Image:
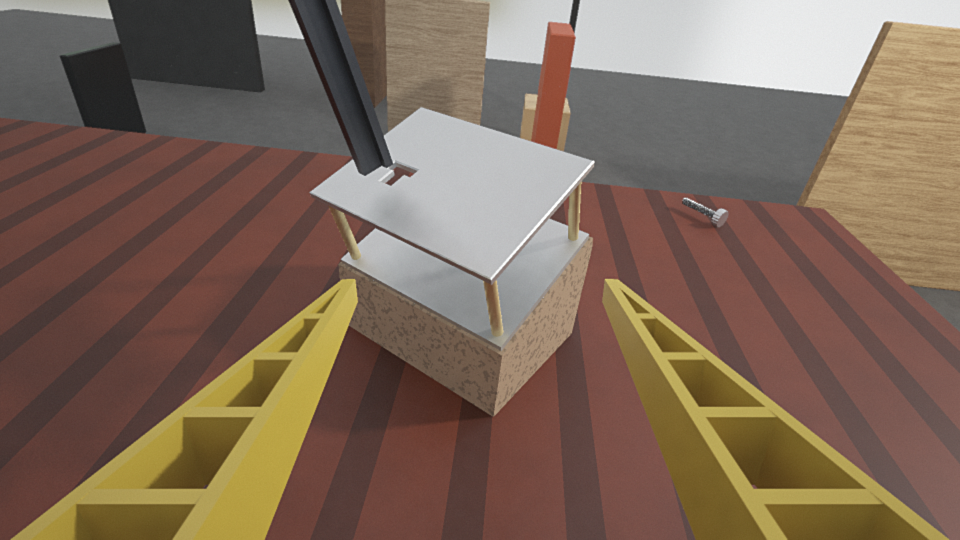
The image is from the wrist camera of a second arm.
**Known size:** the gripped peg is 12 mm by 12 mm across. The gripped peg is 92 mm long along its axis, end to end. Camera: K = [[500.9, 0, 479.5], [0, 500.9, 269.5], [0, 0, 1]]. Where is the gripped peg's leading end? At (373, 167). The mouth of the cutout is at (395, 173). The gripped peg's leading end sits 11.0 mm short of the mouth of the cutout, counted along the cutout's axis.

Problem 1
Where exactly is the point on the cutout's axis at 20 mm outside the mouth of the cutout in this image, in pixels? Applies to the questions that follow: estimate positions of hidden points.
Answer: (384, 134)
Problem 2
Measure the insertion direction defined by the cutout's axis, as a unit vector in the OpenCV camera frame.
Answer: [0.11, 0.66, 0.74]
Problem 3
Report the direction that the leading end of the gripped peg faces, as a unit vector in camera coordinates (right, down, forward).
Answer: [0.19, 0.73, 0.65]
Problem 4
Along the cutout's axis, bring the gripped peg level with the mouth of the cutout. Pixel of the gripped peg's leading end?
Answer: (380, 188)
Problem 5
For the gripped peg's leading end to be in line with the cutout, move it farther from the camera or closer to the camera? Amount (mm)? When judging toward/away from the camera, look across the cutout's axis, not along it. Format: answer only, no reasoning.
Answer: Farther, 7 mm
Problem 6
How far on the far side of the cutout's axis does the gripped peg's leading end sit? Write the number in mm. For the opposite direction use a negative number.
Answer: -7
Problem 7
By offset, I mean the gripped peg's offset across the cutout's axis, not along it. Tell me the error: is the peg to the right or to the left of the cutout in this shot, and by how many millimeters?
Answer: To the left, 8 millimeters
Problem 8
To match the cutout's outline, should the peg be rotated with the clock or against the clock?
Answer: against
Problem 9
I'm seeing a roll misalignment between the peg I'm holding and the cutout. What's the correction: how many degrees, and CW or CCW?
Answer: 9° CCW
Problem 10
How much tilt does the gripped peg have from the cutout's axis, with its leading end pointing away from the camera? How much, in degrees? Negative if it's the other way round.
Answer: -8
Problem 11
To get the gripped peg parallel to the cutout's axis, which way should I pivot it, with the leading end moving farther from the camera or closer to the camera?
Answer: Farther
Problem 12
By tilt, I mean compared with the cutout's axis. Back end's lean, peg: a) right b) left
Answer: b
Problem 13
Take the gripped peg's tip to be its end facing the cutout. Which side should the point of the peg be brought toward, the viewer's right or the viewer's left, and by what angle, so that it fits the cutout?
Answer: The viewer's left, 3°
